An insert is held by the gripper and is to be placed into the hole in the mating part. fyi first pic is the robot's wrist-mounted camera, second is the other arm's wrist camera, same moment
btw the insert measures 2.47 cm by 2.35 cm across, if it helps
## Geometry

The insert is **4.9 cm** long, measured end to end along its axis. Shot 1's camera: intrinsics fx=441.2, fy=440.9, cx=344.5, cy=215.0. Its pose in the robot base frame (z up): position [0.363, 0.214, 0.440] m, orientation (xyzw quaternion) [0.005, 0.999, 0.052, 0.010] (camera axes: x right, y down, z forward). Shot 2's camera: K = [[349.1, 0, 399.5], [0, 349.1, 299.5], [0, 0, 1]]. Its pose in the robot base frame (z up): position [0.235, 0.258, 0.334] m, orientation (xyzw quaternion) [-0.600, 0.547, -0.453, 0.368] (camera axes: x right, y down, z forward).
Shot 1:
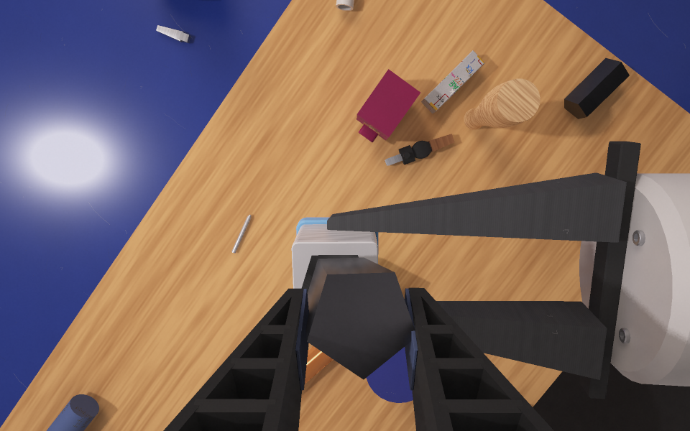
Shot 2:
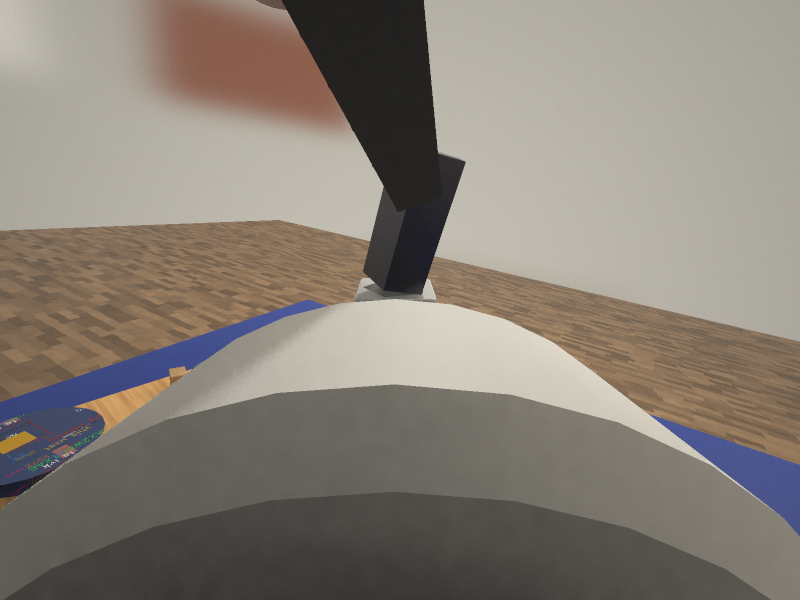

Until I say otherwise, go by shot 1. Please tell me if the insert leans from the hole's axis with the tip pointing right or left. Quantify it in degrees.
Left, 6°
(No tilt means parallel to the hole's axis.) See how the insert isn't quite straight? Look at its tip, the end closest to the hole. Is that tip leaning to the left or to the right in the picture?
Left
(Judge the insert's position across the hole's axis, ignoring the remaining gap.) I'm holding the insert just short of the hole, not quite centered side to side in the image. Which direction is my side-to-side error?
Rightward.
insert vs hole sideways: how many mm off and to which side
2.2 mm, right
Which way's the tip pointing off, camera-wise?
Away from the camera.
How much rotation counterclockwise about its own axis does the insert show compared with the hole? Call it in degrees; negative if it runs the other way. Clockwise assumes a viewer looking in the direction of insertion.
0
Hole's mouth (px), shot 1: [335, 284]
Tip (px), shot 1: [341, 289]
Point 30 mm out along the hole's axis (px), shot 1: [331, 326]
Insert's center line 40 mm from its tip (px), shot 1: [357, 313]
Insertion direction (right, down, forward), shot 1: [0.02, -0.23, 0.97]
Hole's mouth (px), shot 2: [395, 287]
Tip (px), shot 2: [395, 280]
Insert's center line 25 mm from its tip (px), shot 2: [412, 218]
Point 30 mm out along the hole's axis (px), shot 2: [396, 210]
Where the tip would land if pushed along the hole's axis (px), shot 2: [394, 289]
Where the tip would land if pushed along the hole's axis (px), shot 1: [341, 285]
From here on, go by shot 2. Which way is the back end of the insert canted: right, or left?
It's canted right.
